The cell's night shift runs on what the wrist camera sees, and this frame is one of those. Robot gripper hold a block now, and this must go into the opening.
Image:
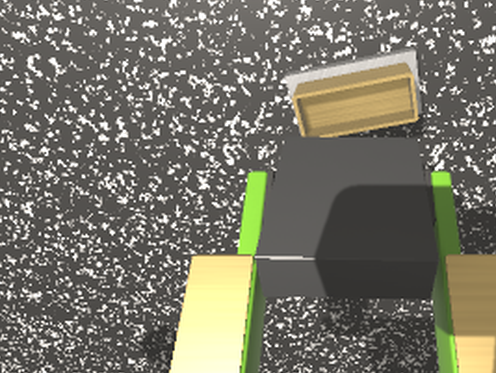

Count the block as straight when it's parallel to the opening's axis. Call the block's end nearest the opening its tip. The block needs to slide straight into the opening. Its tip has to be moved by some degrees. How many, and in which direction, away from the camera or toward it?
10.6 degrees, away from the camera.
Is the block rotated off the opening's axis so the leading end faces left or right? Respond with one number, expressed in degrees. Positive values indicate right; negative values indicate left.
+1.8
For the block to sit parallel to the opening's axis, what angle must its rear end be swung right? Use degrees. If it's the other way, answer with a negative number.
+1.8
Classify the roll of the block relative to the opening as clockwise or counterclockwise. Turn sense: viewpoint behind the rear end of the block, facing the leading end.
Clockwise
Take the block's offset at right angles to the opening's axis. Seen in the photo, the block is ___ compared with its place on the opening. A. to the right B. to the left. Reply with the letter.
B
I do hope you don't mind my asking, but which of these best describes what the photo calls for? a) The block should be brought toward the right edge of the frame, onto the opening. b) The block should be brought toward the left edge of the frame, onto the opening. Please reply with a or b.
a
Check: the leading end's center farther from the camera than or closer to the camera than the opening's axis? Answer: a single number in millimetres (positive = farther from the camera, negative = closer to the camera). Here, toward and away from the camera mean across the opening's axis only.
+8
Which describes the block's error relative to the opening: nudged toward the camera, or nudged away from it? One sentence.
It's nudged away from the camera.
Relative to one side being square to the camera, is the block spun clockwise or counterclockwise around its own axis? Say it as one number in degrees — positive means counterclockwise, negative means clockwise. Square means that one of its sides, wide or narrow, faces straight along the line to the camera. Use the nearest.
+1.6
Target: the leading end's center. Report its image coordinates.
(350, 156)
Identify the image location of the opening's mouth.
(356, 108)
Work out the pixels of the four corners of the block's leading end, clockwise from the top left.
(285, 136), (416, 137), (412, 175), (289, 173)
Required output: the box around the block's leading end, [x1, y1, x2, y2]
[285, 136, 416, 175]
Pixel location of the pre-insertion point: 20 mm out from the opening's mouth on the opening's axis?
(356, 126)
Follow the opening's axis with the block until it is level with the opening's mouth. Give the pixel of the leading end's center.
(350, 127)
